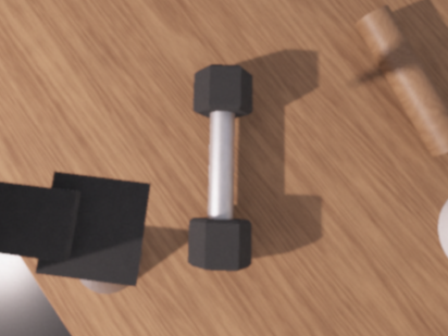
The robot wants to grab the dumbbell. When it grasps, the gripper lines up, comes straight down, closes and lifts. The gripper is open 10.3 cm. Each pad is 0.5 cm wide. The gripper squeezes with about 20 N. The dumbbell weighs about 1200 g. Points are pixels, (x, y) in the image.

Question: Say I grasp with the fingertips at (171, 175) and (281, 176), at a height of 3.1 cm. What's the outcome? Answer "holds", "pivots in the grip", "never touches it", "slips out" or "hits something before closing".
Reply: slips out
